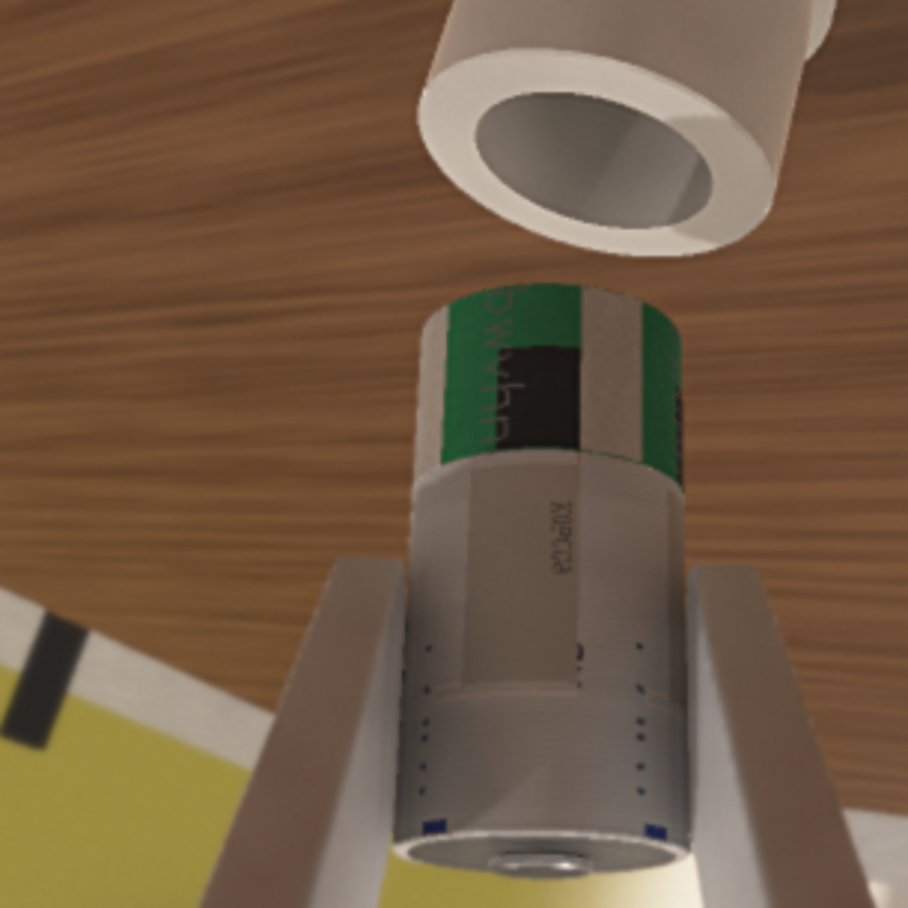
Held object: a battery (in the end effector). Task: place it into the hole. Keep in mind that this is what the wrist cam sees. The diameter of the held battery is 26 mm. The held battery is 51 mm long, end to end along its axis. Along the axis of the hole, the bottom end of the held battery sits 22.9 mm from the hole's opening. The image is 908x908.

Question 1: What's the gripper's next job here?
Tilt the battery's back end 13° left, pivoting on its leading end. Shift the battery 1 mm left and 4 mm away from the camera. Then push it straight in.
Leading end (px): (551, 339)
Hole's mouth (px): (592, 164)
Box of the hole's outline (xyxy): [474, 92, 712, 228]
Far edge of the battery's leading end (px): (538, 390)
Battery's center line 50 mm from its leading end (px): (541, 857)
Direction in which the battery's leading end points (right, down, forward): [0.02, -0.91, 0.42]
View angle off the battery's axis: 65°
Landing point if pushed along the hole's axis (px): (604, 149)
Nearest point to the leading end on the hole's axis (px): (540, 351)
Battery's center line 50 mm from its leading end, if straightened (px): (412, 840)
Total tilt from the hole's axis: 13°
